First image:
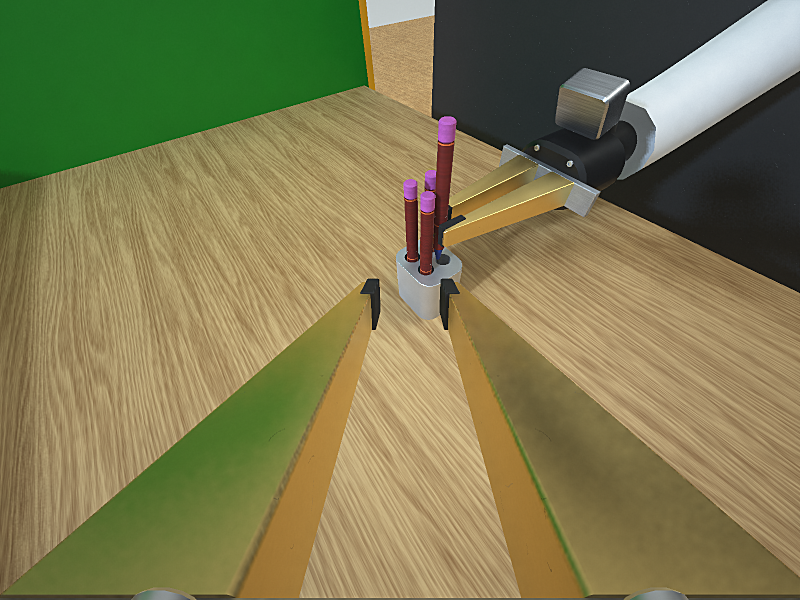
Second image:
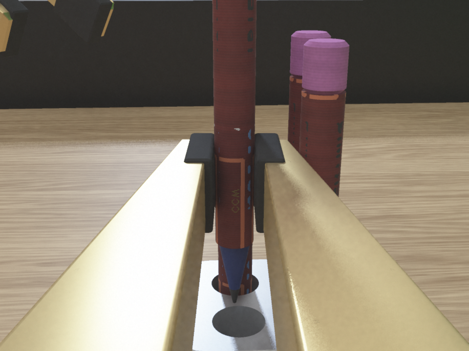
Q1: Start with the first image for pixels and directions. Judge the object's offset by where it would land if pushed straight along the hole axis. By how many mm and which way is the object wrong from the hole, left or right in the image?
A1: 4.4 mm left
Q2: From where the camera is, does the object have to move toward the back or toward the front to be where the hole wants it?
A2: back
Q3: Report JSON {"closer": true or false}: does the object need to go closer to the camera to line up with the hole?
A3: {"closer": false}
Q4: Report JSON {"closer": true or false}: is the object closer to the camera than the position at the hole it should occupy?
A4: {"closer": true}
